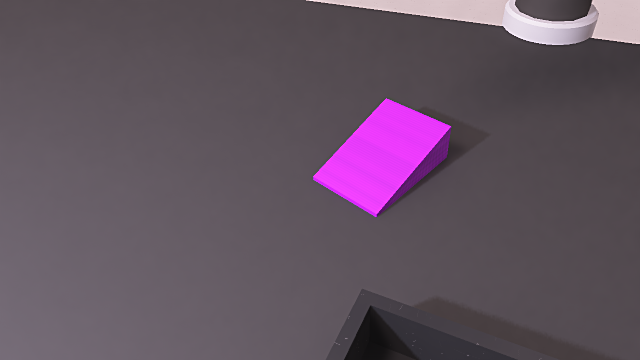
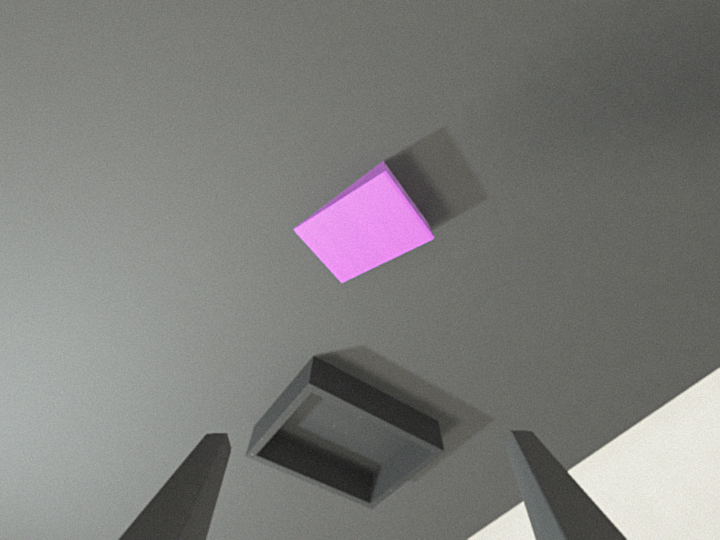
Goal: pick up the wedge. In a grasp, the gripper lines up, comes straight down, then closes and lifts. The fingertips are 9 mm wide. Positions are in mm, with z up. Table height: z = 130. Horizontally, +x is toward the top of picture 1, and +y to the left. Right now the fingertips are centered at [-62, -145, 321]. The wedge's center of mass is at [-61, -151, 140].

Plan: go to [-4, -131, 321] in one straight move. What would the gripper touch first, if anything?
Nothing
